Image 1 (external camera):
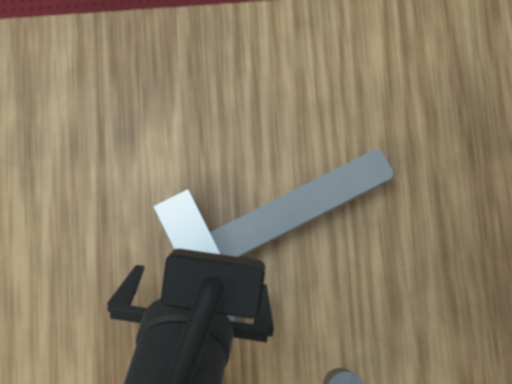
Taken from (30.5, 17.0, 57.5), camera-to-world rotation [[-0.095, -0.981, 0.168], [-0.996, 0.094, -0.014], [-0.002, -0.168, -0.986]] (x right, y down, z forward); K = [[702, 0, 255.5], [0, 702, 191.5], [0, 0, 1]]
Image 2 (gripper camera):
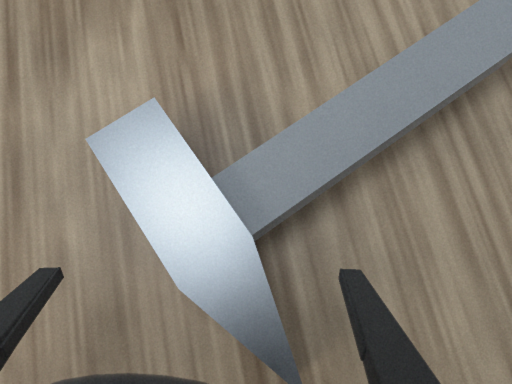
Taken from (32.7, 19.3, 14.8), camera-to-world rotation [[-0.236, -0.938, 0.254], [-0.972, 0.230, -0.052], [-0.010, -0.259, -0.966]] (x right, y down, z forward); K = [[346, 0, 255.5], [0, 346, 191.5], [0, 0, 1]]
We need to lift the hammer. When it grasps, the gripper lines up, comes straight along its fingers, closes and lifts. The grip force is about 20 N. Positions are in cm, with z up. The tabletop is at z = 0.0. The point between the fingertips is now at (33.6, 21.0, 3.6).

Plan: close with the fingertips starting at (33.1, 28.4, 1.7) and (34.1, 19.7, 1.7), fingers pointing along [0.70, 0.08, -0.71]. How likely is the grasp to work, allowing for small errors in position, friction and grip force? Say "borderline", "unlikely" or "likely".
unlikely
